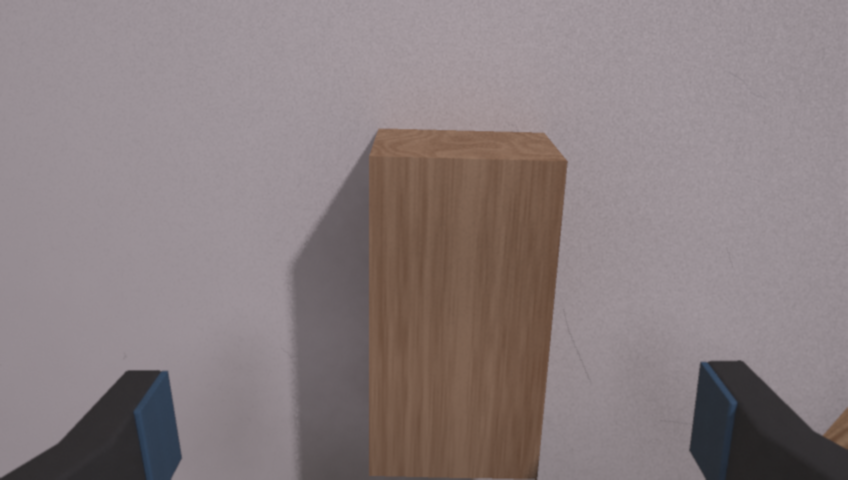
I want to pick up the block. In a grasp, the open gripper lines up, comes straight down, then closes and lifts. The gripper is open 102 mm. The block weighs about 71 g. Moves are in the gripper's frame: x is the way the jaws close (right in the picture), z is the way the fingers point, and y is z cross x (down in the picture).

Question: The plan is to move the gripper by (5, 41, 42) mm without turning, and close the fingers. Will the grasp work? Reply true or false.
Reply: true
